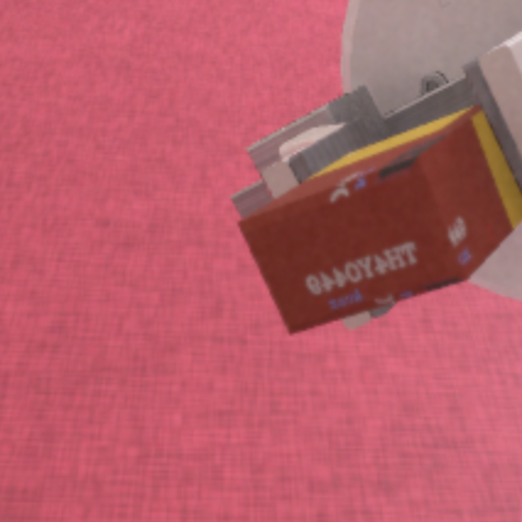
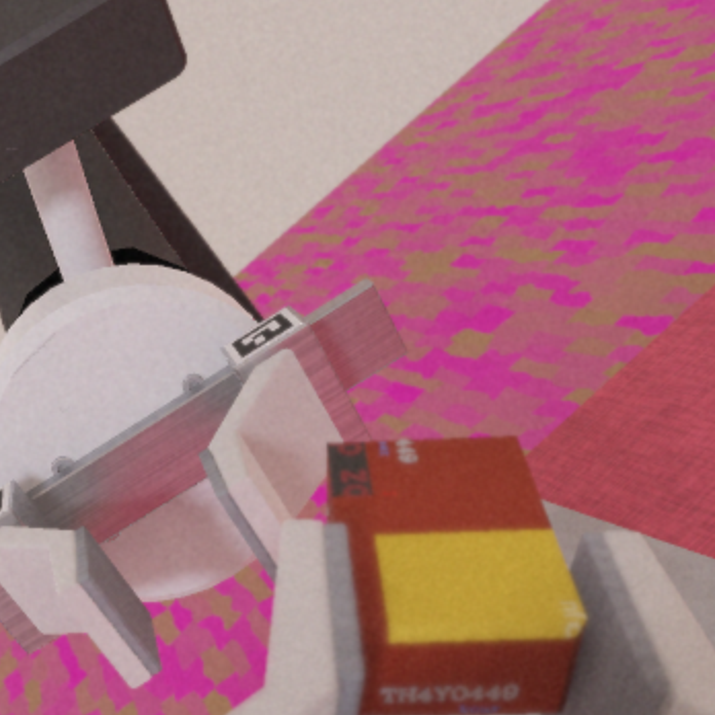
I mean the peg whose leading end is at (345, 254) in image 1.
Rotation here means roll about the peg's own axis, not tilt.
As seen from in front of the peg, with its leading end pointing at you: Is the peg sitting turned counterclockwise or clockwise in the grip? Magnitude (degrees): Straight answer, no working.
5.3° clockwise
